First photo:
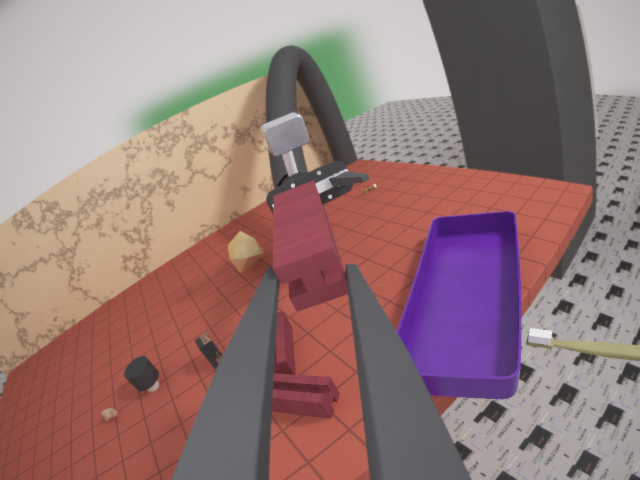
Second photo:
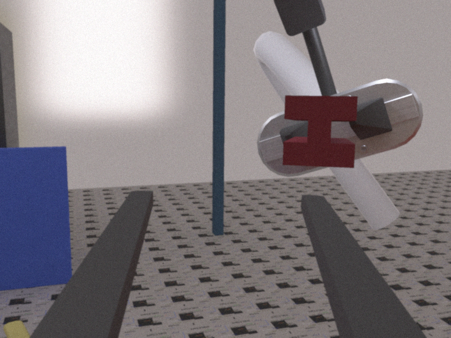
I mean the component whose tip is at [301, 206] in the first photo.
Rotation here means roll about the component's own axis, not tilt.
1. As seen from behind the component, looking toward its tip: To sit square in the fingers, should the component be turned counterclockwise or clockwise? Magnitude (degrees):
clockwise, 19 degrees
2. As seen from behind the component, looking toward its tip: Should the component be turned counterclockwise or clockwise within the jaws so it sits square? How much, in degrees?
clockwise, 19 degrees
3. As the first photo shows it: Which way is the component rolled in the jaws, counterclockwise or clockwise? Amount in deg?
counterclockwise, 19 degrees
